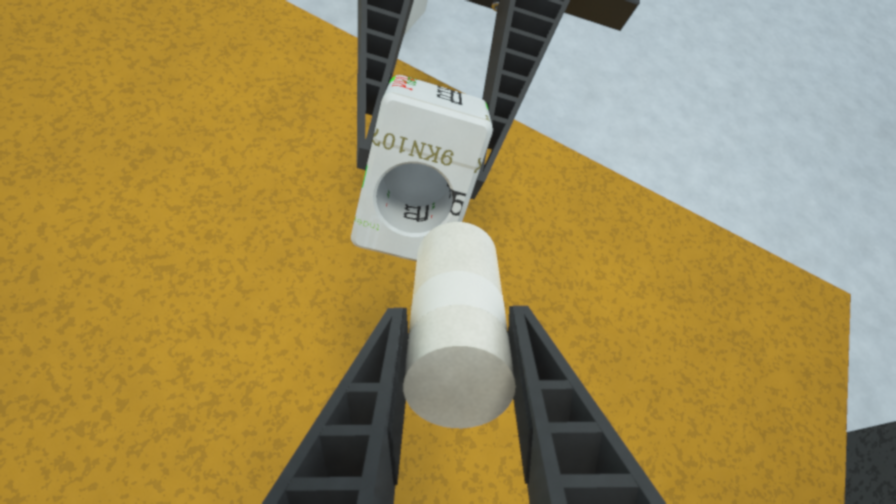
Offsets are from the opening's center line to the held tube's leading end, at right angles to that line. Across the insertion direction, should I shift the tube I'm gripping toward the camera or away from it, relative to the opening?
I should shift it toward the camera.
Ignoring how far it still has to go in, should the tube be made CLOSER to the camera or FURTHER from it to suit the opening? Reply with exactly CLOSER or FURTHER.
CLOSER
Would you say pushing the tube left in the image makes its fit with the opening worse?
No
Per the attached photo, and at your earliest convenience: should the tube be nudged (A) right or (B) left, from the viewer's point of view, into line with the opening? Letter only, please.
B
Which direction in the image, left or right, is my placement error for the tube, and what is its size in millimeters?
Right, 12 mm
